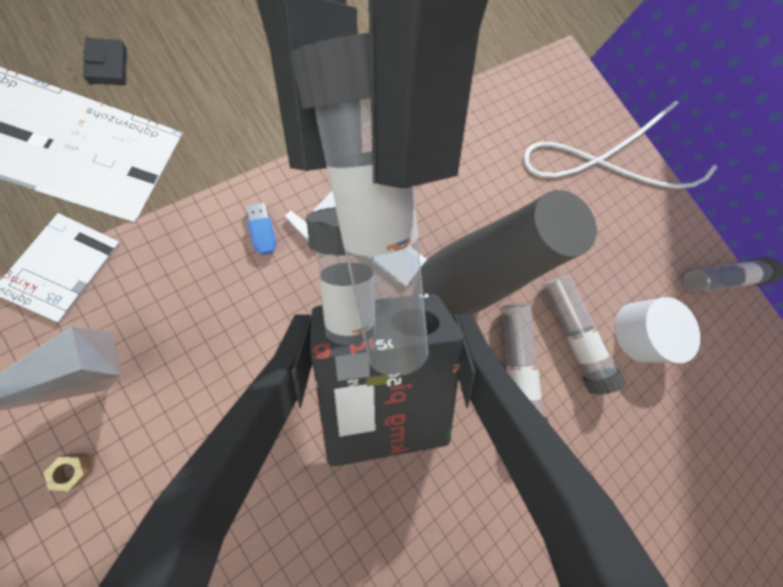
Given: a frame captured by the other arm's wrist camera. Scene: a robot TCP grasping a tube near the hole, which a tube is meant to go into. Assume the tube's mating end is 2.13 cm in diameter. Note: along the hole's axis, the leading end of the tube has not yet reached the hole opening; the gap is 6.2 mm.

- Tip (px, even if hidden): (398, 355)
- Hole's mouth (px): (415, 321)
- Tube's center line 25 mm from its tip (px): (389, 296)
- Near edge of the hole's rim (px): (415, 336)
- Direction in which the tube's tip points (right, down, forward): [0.14, 0.86, 0.50]
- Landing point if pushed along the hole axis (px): (398, 368)
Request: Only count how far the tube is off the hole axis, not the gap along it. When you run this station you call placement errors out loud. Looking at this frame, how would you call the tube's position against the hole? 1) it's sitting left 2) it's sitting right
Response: 1
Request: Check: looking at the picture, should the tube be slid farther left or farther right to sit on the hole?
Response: Farther right
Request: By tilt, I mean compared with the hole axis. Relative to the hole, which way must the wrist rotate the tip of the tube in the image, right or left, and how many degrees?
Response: Left, 7 degrees
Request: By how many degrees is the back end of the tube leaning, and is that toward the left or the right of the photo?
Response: 7°, toward the left.
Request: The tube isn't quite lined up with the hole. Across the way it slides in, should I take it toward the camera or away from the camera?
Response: away
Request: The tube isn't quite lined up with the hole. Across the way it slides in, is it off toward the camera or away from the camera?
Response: toward
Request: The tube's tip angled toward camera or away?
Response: away
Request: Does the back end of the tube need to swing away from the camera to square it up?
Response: Yes
